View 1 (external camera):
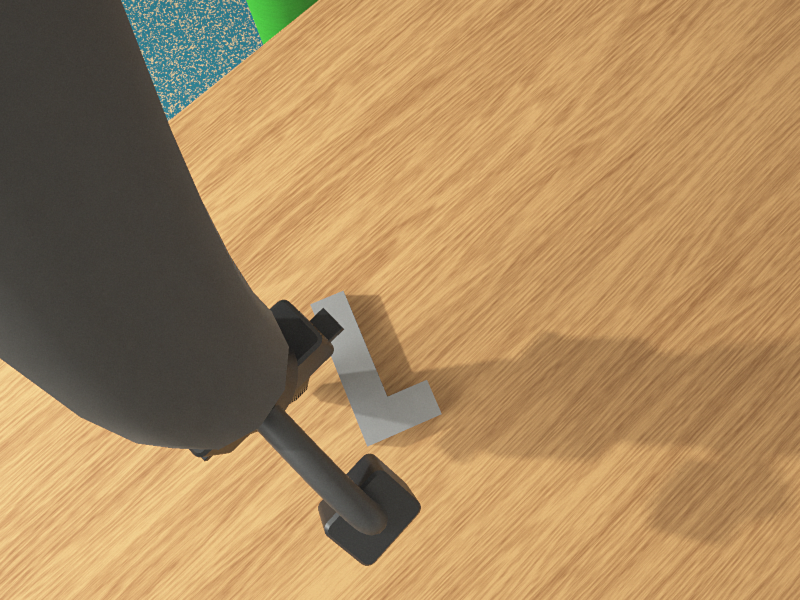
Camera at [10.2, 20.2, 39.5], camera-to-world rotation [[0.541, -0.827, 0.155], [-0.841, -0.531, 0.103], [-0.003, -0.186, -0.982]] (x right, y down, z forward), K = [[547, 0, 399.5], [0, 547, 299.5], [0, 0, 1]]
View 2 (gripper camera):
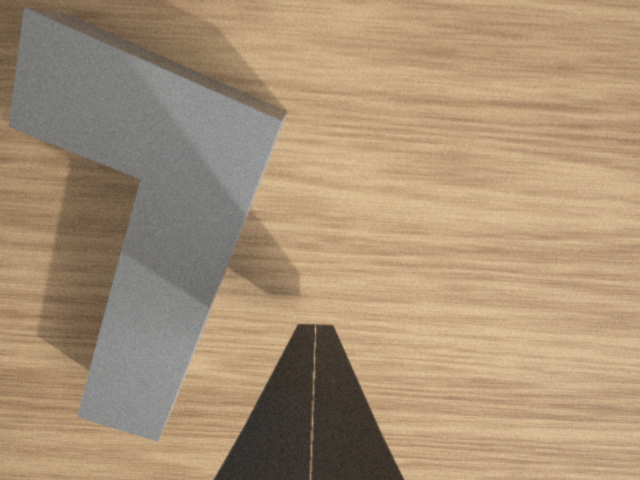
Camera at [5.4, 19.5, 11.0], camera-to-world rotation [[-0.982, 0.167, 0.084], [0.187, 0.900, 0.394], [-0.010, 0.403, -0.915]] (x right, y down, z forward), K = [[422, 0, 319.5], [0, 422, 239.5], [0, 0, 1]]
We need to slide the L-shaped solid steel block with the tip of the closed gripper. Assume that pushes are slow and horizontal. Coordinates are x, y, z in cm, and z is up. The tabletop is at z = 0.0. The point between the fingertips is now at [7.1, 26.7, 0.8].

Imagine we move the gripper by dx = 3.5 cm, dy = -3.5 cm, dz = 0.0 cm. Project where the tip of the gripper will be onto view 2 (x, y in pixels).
[159, 243]

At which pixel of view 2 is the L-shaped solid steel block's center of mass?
[159, 243]

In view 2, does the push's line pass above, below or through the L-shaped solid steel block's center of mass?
Through it

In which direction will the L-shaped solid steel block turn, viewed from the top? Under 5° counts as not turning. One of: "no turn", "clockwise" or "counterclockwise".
no turn

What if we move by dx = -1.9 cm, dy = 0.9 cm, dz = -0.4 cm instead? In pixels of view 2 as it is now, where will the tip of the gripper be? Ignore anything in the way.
[383, 339]
